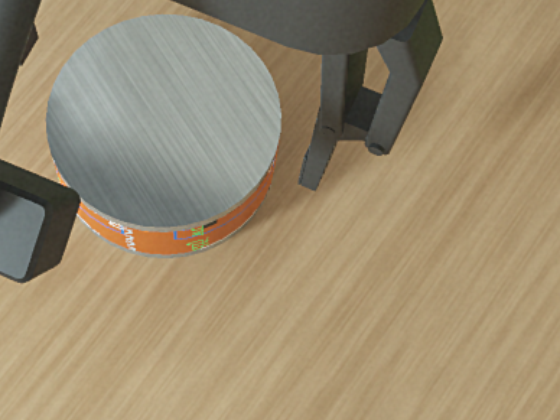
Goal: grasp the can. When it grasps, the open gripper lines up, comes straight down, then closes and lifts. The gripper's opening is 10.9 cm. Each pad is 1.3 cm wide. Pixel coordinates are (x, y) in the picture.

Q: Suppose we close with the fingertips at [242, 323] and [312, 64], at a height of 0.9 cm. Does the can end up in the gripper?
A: No
